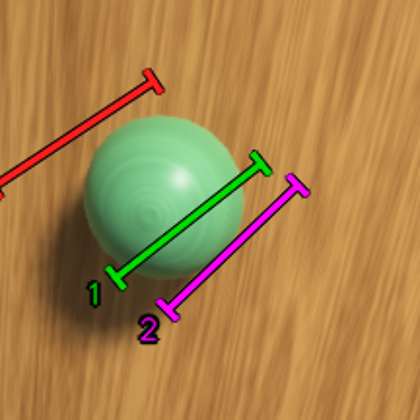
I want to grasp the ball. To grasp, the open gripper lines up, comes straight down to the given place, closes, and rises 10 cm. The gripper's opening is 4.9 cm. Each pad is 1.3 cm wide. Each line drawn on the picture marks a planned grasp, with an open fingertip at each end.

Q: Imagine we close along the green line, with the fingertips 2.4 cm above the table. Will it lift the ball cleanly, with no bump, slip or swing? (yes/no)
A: yes
